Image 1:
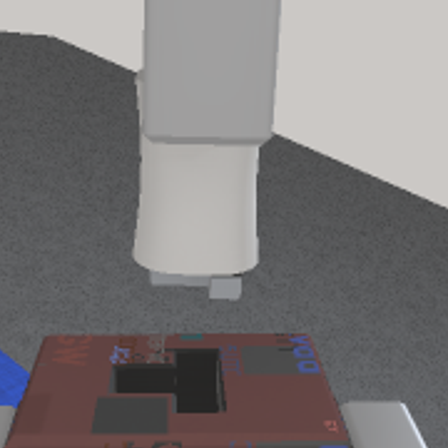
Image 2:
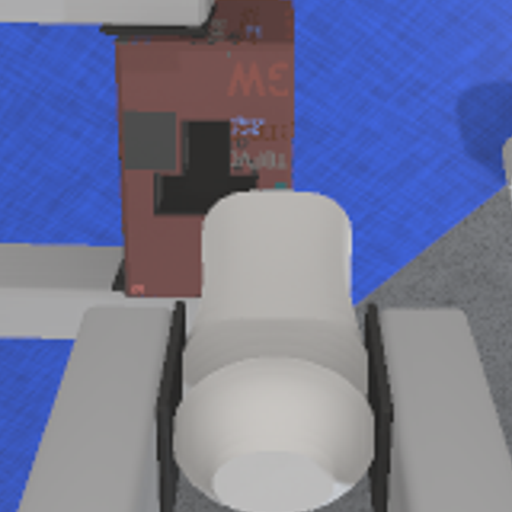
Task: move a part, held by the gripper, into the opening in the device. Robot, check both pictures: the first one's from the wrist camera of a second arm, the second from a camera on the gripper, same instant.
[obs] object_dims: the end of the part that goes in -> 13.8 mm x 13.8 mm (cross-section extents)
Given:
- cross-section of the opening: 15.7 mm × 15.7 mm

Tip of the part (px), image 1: (193, 279)
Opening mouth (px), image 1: (166, 378)
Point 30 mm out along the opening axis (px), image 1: (163, 184)
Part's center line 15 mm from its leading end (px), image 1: (197, 190)
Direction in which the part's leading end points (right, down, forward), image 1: [-0.03, 0.96, 0.28]
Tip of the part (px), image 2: (277, 228)
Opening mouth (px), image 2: (205, 168)
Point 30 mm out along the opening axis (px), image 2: (185, 277)
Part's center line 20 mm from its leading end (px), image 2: (275, 315)
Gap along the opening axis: 11 mm
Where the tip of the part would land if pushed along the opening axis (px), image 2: (277, 194)
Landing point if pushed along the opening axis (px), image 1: (193, 338)
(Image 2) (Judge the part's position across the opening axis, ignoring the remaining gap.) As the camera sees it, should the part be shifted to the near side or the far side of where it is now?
the near side
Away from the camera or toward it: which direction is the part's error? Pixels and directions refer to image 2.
Away from the camera.
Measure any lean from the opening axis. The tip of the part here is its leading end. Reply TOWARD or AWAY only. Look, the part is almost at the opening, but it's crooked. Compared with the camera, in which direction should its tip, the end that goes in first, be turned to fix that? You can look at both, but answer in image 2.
AWAY
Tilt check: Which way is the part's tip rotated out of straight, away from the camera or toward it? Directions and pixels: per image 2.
The tip is rotated 2° toward the camera.
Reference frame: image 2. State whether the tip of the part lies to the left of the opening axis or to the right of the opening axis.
Right
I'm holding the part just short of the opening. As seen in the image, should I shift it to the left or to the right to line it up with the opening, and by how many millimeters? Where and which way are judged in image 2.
To the left, 12 mm
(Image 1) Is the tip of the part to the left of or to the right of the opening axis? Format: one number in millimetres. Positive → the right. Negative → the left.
4
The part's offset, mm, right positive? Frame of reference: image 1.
4 mm
